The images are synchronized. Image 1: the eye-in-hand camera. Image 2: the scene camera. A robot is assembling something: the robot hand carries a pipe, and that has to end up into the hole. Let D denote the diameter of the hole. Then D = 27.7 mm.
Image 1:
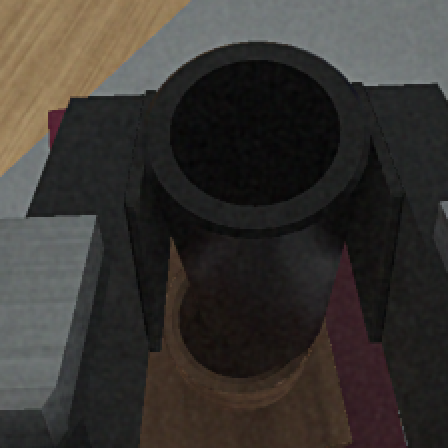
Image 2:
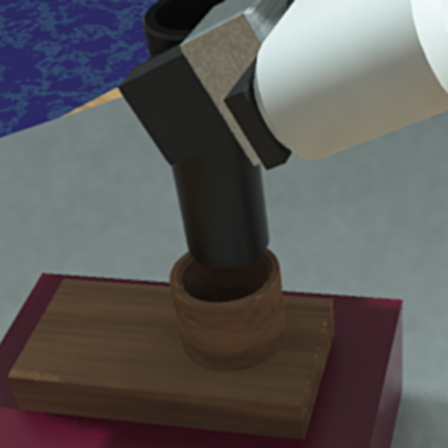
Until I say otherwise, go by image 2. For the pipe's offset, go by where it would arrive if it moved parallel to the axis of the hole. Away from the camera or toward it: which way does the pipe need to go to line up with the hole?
toward
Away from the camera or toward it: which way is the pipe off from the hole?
away
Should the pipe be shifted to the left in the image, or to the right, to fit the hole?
It should be shifted to the left.
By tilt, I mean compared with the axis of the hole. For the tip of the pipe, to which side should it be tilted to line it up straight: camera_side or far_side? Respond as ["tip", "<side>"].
["tip", "camera_side"]
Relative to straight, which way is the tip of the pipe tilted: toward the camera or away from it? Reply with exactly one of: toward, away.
away
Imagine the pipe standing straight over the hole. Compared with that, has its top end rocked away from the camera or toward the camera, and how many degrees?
Toward the camera, 2 degrees.
